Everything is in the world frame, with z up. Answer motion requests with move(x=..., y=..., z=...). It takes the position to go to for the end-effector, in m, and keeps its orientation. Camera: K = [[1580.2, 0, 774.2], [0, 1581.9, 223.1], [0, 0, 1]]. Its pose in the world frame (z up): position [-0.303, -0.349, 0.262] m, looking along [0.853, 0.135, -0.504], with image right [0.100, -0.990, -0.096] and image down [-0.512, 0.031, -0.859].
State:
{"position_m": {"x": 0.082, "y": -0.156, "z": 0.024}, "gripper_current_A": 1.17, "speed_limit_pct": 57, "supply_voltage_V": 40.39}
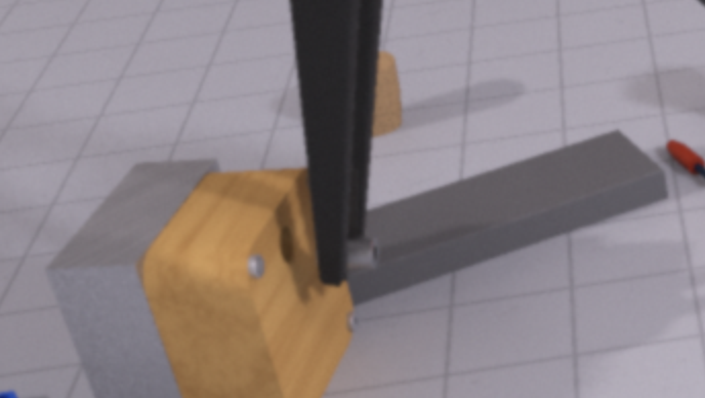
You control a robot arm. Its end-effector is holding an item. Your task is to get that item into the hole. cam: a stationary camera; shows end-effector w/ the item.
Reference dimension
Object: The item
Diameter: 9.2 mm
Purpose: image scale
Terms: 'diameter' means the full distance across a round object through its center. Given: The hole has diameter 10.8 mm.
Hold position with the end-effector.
move(x=0.082, y=-0.156, z=0.024)
